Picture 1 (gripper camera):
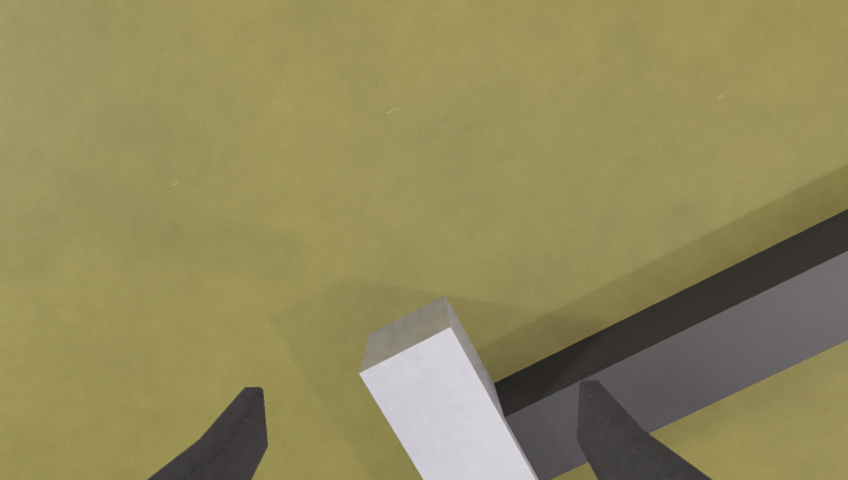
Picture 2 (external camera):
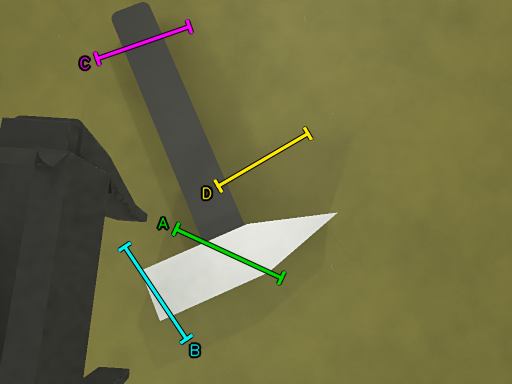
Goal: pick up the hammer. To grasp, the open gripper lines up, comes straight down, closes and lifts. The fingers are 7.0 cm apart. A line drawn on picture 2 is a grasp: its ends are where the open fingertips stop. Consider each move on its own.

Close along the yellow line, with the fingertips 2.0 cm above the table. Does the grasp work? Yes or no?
No

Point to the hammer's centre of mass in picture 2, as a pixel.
[224, 248]

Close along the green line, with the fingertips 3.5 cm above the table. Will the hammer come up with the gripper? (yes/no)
no
